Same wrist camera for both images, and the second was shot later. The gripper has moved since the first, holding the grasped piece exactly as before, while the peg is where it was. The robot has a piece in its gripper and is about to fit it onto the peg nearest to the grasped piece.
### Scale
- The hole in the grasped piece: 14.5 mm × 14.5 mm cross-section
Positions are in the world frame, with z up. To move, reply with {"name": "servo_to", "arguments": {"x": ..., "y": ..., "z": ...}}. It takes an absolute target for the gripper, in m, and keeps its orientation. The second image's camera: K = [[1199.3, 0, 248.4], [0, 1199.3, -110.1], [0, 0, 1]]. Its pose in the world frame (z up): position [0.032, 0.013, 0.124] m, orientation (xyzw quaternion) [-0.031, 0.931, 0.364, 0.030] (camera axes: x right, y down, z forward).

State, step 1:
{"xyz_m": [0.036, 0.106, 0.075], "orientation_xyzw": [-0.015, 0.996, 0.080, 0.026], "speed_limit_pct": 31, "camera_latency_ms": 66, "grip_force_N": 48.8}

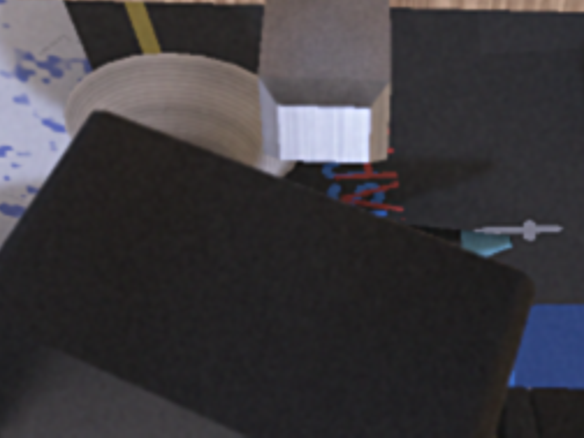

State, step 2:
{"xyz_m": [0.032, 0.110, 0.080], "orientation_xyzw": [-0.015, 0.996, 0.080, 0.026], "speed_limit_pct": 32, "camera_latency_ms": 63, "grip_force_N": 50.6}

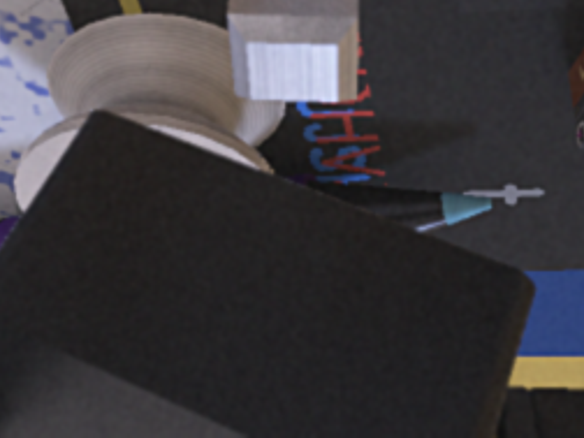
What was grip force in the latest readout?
50.6 N
